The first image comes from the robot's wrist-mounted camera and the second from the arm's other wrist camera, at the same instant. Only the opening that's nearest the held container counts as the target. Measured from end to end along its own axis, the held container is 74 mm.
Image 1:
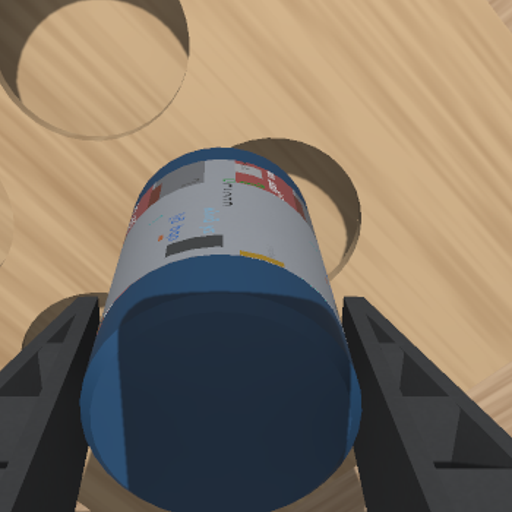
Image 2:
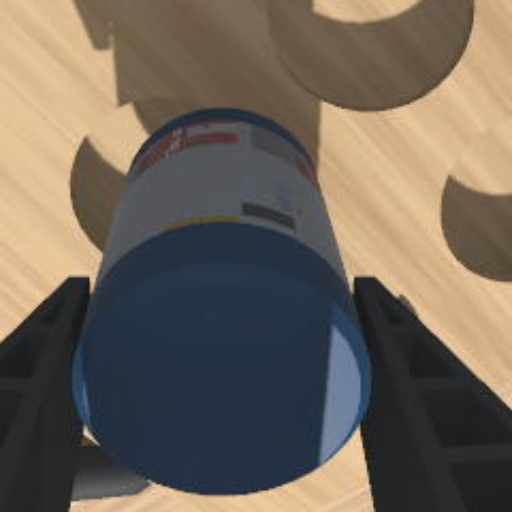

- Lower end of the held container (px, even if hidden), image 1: [220, 229]
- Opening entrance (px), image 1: [270, 224]
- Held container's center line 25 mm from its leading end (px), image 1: [220, 276]
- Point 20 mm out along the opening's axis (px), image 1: [275, 259]
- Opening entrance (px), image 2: [167, 192]
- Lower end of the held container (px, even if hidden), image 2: [221, 197]
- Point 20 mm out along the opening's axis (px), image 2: [161, 230]
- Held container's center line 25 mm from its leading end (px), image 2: [221, 247]
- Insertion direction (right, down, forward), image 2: [0.00, -0.41, 0.91]
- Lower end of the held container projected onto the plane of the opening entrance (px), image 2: [221, 192]
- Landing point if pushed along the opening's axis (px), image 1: [220, 224]
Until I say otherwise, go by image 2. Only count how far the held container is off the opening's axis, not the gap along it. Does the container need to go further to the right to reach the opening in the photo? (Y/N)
N
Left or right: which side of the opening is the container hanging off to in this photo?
right
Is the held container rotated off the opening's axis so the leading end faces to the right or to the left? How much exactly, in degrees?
0.0°
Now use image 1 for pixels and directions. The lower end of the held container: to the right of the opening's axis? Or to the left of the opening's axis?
Left
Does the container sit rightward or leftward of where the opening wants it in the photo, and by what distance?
Leftward, 13.0 mm
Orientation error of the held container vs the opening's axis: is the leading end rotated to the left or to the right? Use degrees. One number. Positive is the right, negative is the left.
0.0
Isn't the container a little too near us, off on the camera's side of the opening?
Yes
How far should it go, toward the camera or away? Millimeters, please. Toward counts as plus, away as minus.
-1.2 mm
